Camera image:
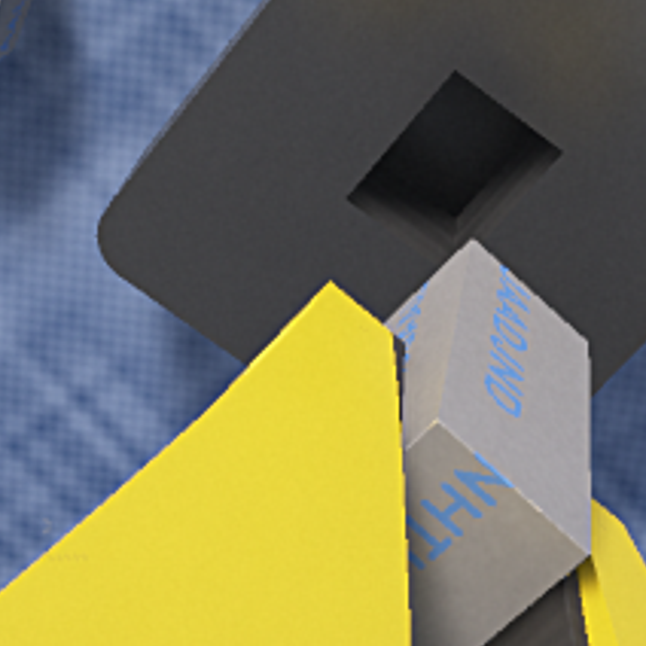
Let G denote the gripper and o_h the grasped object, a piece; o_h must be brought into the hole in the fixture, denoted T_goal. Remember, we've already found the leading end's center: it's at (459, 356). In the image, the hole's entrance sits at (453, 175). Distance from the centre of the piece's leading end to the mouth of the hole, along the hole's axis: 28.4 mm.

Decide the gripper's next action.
Swing the piece's back end 3.9° to the right and 2.3° further from the camera, pivoting on its leading end. Roll it 3.9° anticlockwise, as seen from its back end. Move the piece 2 mm to the left and 3 mm nearer to the camera. Then guide it straight in.
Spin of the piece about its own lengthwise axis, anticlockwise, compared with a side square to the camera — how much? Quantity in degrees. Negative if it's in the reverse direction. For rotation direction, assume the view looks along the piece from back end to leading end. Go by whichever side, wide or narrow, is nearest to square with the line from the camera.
-33.4
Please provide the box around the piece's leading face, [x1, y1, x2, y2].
[334, 237, 588, 470]
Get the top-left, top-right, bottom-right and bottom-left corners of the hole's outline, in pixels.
(454, 69), (563, 152), (451, 277), (345, 199)
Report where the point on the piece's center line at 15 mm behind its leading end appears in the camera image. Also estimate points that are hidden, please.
(440, 463)
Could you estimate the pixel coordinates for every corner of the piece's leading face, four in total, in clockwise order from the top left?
(334, 370), (472, 237), (588, 341), (447, 470)
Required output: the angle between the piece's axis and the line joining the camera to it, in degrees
30.8
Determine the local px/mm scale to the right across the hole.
9.3
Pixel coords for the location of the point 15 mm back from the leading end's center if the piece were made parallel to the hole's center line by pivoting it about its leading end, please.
(453, 471)
